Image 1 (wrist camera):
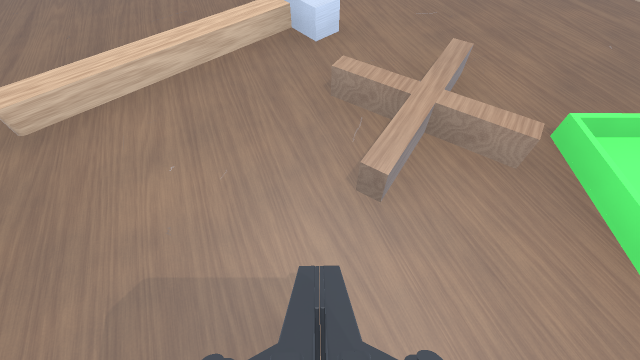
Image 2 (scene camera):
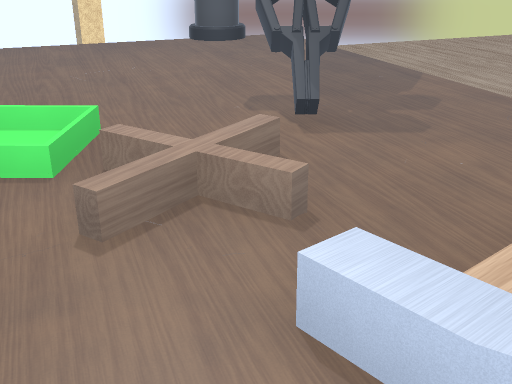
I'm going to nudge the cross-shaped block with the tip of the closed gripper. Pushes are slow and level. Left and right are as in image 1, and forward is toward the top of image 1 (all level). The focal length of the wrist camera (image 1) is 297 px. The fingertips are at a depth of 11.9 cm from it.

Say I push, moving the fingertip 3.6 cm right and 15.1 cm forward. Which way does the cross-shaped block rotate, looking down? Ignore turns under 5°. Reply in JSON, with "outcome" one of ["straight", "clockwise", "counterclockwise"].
{"outcome": "clockwise"}
